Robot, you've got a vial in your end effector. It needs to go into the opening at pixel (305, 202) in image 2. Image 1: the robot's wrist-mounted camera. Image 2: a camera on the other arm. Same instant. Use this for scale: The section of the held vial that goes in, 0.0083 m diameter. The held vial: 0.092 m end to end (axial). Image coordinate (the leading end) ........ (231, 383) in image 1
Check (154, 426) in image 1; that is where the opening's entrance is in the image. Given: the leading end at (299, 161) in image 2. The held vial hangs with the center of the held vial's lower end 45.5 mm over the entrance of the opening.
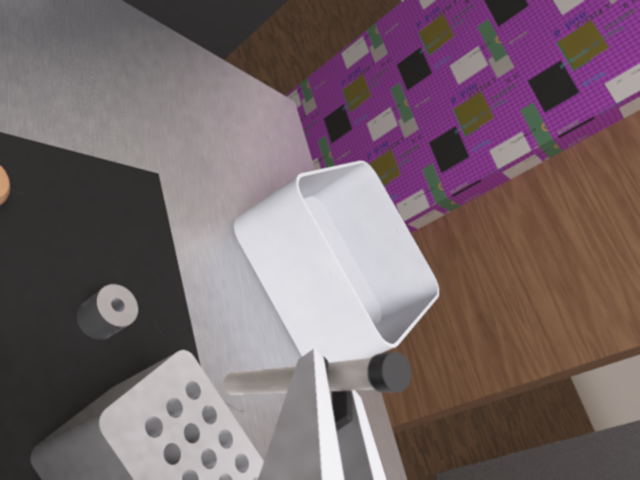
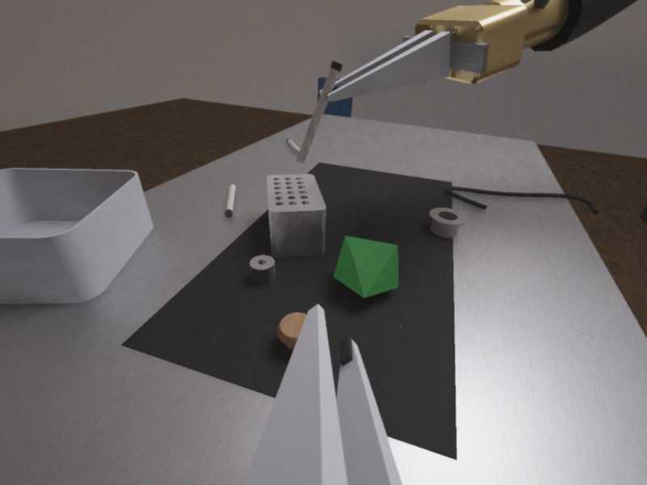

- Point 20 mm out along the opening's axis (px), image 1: (183, 413)
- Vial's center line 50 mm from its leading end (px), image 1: (303, 378)
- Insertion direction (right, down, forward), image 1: [-0.75, 0.44, 0.49]
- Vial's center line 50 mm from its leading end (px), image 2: (319, 111)
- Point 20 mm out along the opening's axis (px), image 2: (305, 185)
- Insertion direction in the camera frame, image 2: [-0.04, 0.84, 0.55]
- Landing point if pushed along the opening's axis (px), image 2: (300, 203)
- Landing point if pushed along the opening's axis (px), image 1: (161, 416)
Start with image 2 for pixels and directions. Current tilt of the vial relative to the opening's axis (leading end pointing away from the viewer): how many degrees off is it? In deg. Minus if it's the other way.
-6.4
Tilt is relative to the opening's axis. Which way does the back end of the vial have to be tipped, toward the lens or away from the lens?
Toward the lens
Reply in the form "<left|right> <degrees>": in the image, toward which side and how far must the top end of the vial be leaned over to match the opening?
left 21.2
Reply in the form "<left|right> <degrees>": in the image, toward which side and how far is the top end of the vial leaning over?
right 21.2
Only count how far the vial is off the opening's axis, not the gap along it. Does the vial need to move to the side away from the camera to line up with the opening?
Yes
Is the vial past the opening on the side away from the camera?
No
